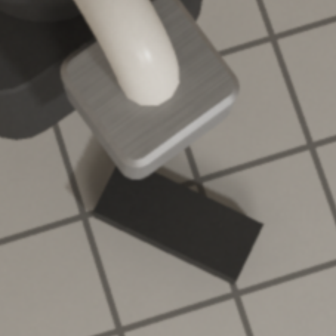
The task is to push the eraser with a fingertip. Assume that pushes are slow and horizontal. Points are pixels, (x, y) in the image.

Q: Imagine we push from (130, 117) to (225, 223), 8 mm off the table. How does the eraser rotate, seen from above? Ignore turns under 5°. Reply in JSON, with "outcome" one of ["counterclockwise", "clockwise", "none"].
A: {"outcome": "clockwise"}
